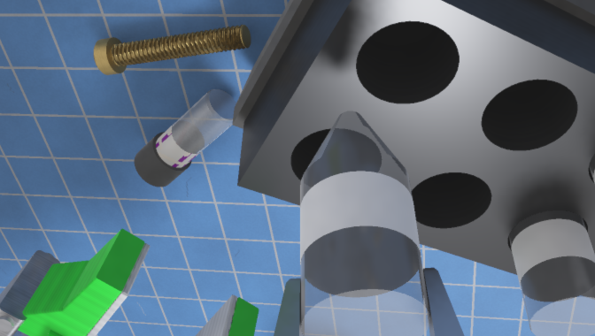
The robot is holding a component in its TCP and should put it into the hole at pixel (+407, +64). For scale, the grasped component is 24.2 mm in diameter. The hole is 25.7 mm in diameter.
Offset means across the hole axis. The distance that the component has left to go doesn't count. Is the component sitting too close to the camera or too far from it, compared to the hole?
Too far
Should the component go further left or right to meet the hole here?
right
